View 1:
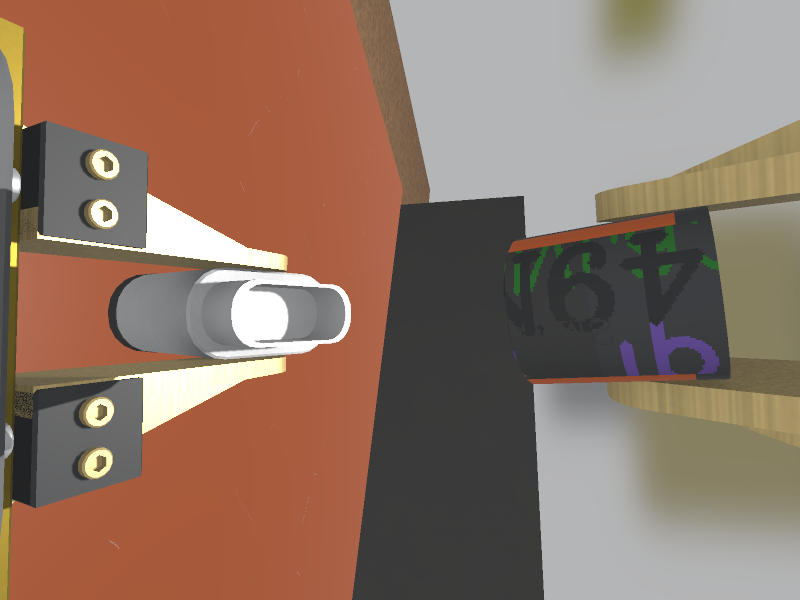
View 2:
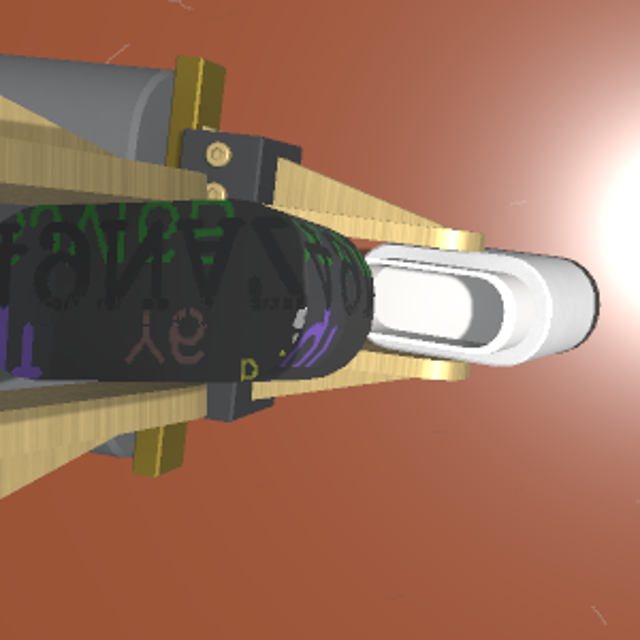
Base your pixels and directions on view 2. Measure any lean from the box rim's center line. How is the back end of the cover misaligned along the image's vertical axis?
Tilted up
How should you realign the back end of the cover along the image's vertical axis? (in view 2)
Tilt it down
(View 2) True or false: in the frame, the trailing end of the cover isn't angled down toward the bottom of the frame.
True
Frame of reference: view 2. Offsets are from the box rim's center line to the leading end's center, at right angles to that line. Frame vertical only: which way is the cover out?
Toward the top
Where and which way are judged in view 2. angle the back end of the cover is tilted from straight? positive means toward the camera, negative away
+7°
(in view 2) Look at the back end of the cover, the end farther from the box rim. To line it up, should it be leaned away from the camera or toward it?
Away
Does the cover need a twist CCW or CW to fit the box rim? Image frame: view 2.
It needs an 8° twist CW.
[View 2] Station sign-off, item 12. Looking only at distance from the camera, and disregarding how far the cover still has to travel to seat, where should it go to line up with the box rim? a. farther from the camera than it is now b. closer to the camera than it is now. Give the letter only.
b
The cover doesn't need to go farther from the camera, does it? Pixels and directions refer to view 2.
No, it doesn't.
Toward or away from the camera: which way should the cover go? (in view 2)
Toward the camera
